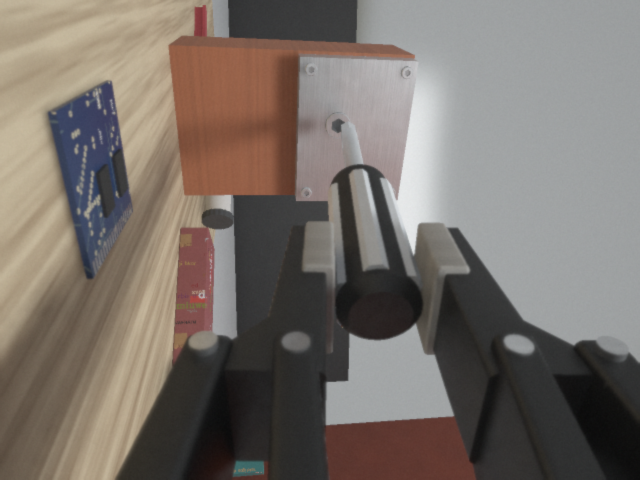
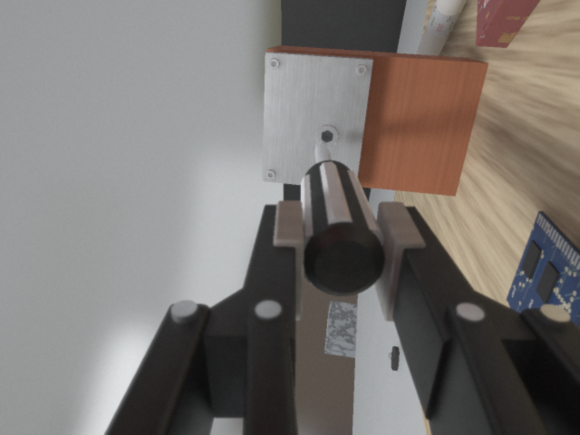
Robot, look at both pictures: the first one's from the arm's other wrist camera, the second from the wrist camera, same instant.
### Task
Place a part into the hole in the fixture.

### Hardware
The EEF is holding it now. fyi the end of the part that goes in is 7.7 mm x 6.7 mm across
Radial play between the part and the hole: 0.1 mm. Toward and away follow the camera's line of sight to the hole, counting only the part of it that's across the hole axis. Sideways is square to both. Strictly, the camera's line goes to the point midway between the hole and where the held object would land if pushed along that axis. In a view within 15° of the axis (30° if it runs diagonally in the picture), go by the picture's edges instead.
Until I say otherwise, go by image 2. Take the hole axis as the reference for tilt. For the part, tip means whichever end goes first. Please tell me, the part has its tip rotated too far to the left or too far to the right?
Too far to the left.
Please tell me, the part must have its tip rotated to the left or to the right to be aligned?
To the right.
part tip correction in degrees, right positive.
7
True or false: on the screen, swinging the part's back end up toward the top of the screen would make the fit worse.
True
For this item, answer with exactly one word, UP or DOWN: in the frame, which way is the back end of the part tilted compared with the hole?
UP
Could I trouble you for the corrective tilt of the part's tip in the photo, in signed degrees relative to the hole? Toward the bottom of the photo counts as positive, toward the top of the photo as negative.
-3°
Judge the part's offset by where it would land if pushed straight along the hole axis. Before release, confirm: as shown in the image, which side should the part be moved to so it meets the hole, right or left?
Right
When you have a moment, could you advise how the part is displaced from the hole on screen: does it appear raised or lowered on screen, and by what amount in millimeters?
Lowered, 2.6 mm
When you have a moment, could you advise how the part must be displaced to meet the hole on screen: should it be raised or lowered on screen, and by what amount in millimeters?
Raised, 2.6 mm
